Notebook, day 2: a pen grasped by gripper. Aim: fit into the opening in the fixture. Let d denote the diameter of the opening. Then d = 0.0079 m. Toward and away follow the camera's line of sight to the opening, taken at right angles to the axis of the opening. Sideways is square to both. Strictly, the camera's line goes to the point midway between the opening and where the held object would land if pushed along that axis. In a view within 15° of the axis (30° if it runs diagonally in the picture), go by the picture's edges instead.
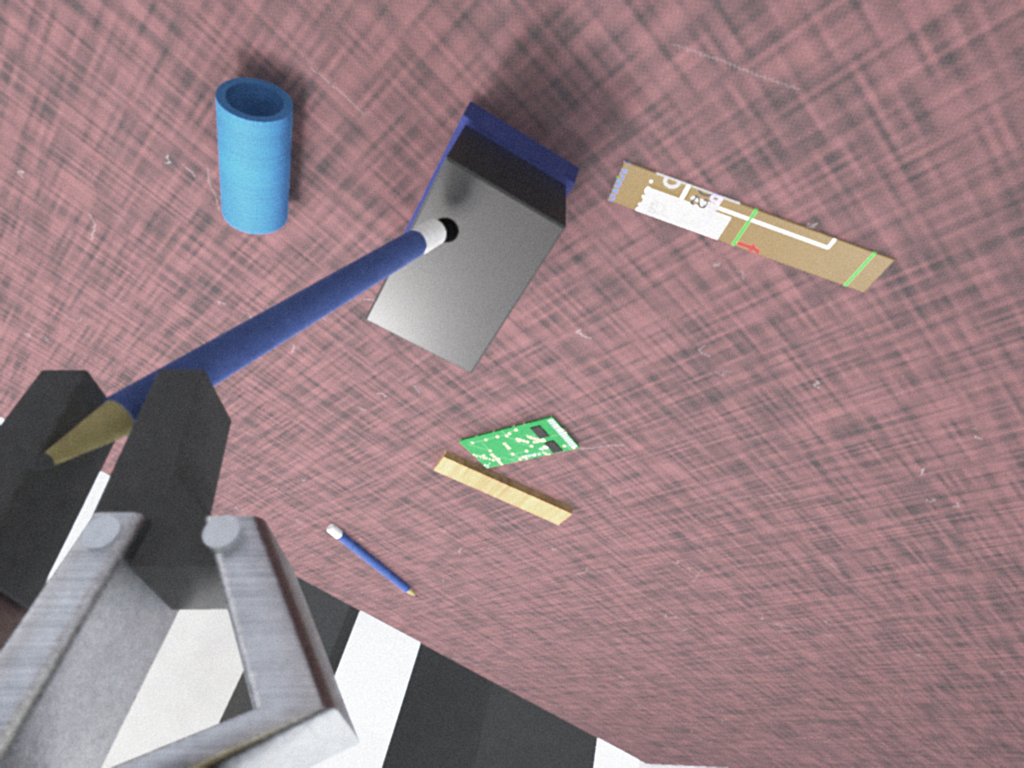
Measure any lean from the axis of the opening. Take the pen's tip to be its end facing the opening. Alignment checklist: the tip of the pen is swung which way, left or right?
right
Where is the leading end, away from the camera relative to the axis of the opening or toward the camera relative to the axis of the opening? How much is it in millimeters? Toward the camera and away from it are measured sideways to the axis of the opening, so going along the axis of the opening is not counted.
toward, 2.2 mm
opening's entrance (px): [445, 230]
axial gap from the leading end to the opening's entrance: 9.1 mm
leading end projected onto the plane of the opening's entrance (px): [441, 220]
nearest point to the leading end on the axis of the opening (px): [441, 241]
